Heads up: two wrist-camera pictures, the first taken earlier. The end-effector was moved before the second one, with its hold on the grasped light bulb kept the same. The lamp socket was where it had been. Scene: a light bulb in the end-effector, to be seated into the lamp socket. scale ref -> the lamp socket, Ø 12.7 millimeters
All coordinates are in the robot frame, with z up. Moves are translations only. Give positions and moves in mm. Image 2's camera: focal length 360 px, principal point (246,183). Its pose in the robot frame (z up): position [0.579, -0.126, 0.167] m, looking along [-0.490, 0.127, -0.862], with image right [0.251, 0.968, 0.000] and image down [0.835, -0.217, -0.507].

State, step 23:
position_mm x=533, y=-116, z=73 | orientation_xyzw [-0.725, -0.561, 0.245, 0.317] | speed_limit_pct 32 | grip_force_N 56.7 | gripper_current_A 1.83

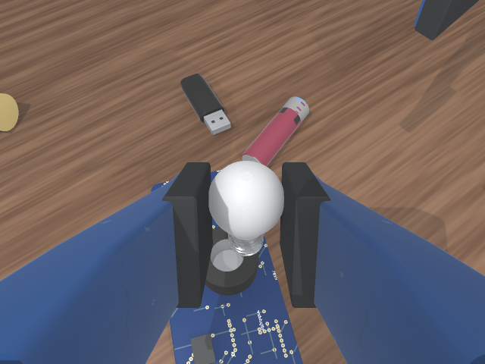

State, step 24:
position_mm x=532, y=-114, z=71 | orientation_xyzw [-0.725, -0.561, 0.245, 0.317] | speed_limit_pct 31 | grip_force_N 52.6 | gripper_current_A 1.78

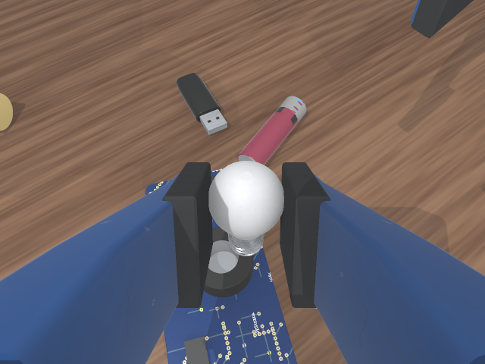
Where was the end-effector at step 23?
x=533, y=-116, z=73

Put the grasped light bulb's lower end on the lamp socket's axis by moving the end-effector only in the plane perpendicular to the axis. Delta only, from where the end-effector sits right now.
x=-2, y=-9, z=0

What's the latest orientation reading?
[-0.725, -0.561, 0.245, 0.317]
